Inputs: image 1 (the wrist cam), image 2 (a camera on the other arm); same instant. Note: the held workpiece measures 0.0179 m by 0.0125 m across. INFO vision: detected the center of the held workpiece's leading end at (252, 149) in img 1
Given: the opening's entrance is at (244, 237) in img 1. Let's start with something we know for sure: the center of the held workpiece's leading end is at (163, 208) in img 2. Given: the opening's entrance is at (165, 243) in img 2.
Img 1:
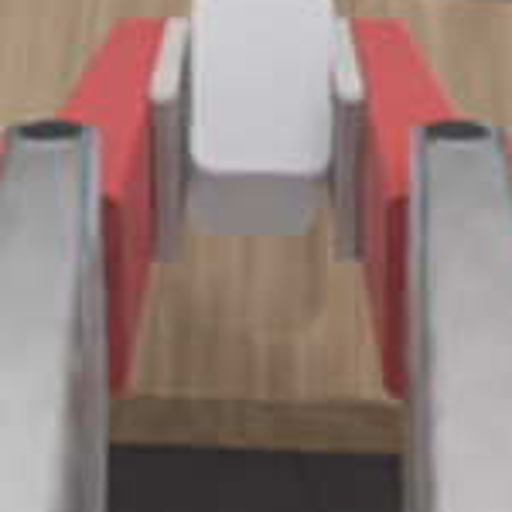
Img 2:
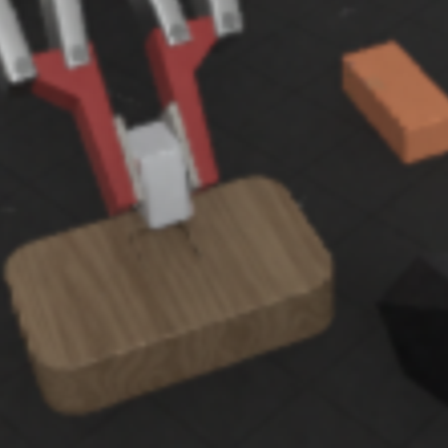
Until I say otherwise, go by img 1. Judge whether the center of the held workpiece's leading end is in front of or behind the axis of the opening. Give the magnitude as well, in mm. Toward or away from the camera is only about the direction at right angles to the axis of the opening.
3 mm behind
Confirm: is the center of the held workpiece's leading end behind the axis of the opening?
yes
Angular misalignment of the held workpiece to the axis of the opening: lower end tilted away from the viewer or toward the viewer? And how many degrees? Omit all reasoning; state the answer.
10° away
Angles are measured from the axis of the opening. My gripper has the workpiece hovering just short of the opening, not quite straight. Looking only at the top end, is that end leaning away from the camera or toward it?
Toward the camera.
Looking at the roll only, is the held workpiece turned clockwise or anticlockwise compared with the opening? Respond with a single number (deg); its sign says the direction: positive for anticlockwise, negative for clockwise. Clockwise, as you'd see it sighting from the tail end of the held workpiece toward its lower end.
+1
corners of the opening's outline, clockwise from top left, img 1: (179, 149), (315, 155), (314, 332), (168, 326)
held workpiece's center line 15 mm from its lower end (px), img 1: (259, 100)
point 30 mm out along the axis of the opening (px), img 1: (259, 105)
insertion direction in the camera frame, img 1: [-0.05, 0.56, 0.83]
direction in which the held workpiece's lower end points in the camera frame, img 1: [-0.04, 0.41, 0.91]
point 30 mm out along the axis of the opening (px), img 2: (154, 161)
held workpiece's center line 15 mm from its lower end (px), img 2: (154, 160)
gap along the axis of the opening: 16 mm
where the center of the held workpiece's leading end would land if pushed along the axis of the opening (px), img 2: (168, 250)
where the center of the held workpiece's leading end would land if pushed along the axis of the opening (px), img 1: (245, 213)
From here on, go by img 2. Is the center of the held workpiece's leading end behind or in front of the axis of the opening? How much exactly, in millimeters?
3 mm in front
